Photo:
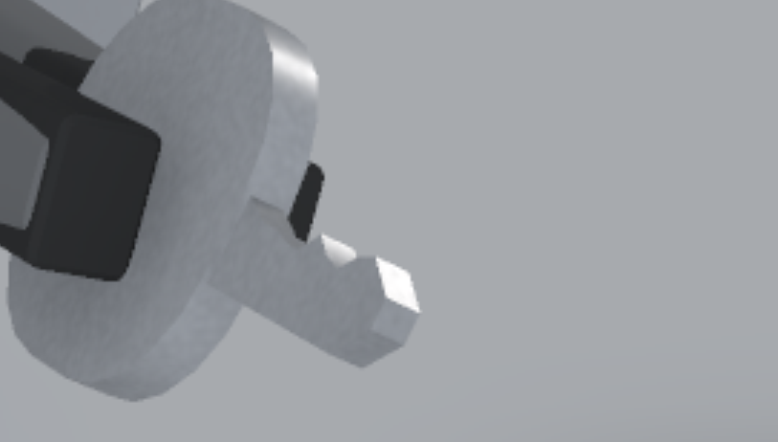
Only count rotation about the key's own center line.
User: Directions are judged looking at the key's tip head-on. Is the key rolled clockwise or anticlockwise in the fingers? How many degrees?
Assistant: Clockwise, 12°
